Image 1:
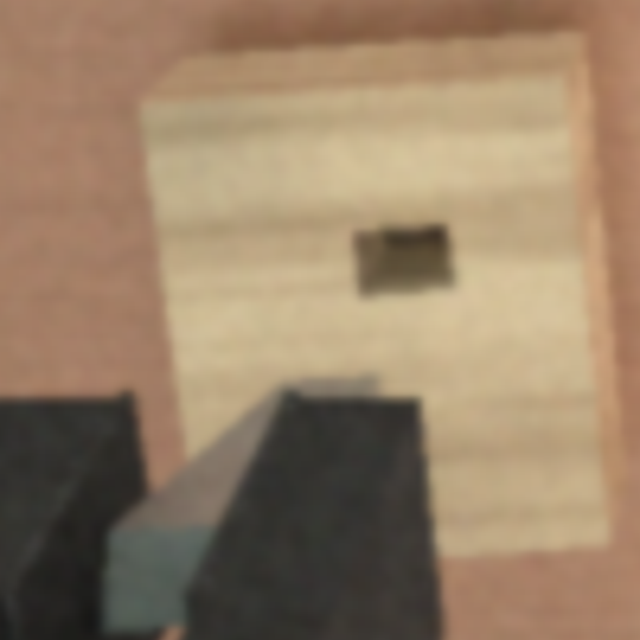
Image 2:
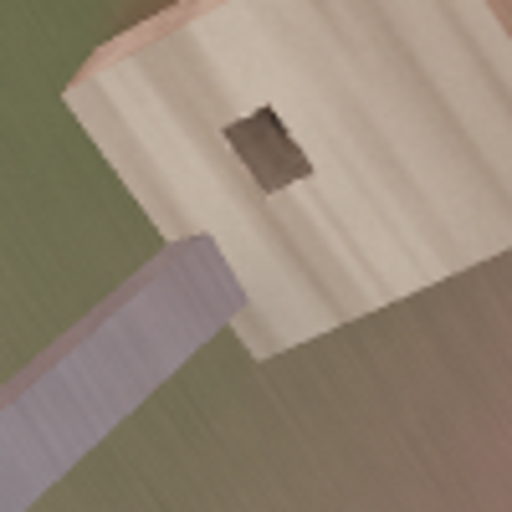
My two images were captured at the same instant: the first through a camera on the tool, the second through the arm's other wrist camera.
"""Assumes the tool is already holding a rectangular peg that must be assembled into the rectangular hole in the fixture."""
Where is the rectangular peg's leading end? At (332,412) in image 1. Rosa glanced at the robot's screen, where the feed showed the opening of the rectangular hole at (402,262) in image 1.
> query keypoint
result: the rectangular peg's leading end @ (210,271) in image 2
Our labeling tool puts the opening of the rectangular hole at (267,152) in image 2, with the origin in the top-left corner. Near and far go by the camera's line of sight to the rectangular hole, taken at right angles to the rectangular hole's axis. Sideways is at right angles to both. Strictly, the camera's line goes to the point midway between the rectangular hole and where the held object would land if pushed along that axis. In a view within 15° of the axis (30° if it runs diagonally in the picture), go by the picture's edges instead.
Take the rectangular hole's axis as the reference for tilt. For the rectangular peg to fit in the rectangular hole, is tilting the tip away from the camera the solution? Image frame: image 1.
No
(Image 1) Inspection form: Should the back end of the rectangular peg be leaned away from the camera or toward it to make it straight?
The back end should be leaned 20° away from the camera.
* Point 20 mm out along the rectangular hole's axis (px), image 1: (350,362)
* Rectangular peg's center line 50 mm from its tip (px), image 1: (205,546)
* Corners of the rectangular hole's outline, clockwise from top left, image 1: (349,232), (447,226), (454,292), (357,299)
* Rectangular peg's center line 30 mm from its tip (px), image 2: (21,439)
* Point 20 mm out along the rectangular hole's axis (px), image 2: (218,242)
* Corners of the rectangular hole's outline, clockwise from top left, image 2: (219,132), (268,106), (315,172), (265,197)
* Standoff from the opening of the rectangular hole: 26.5 mm
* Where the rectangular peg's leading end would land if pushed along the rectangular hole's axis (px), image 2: (275,148)
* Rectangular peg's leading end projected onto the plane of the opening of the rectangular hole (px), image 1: (403,274)
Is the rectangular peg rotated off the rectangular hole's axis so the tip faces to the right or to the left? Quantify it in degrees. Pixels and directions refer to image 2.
Right, 15°
